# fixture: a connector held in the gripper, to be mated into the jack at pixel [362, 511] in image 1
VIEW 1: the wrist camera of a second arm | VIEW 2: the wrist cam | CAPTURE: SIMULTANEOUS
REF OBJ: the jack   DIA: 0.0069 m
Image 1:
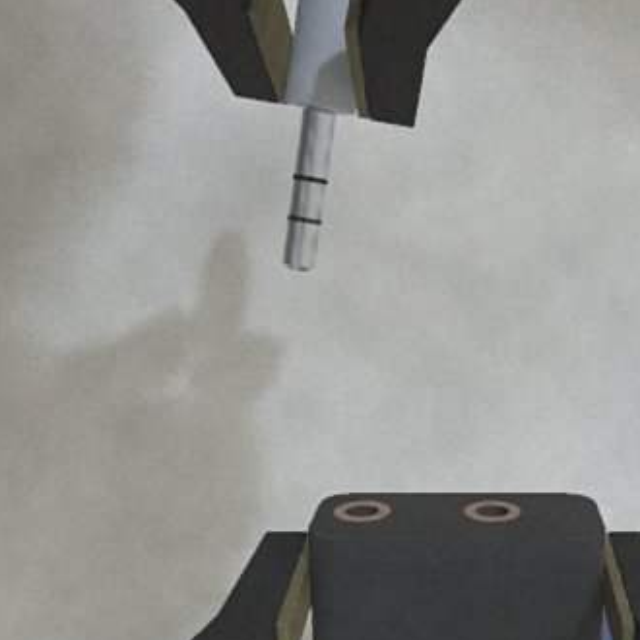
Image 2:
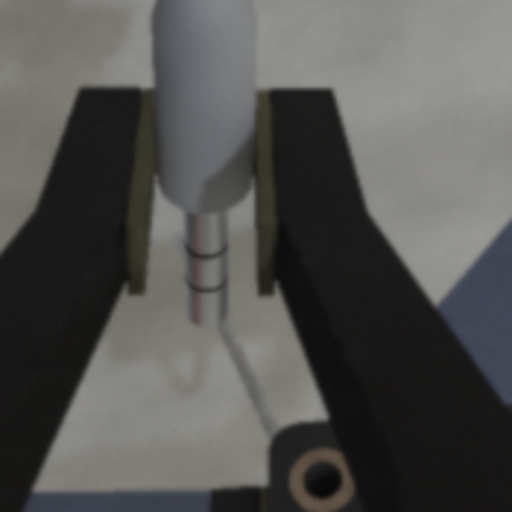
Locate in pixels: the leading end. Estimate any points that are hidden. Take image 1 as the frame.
(297, 269)
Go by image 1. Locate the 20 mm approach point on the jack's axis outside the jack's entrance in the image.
(359, 413)
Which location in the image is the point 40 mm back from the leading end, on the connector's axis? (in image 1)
(328, 52)
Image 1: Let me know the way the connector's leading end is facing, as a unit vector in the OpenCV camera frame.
[-0.17, 0.97, 0.17]
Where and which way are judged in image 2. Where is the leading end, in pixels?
(206, 313)
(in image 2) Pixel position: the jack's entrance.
(322, 480)
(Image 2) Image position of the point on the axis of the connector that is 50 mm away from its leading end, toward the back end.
(204, 69)
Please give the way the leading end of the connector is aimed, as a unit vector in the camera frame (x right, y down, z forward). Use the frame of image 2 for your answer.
[0.00, 0.78, 0.62]
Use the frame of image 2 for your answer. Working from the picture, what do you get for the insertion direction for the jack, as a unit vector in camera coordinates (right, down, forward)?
[0.17, 0.74, 0.65]
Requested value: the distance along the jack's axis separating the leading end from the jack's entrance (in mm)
47.4 mm
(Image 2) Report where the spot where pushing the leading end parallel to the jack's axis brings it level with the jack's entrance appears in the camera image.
(256, 470)
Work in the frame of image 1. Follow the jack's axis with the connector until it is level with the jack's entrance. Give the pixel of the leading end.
(307, 506)
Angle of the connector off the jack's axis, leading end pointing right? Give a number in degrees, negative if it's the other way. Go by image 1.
-10
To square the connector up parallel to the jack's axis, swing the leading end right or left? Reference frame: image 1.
right
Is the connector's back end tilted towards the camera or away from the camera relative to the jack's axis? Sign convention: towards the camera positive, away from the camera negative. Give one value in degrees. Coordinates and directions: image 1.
-1
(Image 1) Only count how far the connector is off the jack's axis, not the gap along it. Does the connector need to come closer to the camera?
Yes.
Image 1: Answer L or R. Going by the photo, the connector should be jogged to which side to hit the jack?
R
